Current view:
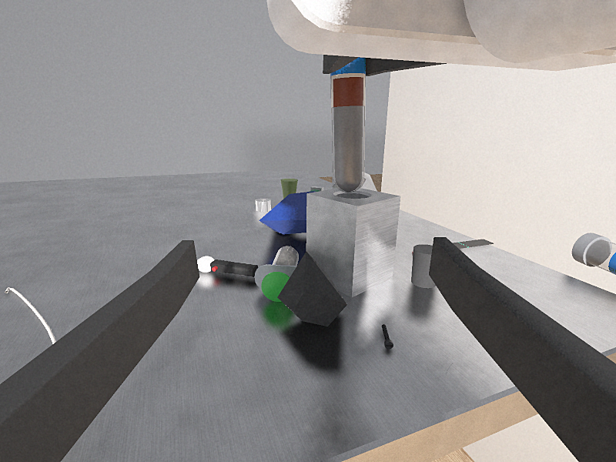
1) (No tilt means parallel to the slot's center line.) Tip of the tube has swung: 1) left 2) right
2
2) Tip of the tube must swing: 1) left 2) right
1
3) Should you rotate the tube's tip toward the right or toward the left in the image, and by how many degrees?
Toward the left, 3°
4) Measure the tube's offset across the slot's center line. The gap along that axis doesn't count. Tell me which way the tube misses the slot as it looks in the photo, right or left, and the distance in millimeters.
Left, 3.5 millimeters
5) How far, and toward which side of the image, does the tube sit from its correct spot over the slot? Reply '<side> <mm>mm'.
left 3.5mm
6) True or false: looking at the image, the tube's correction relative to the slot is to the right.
True
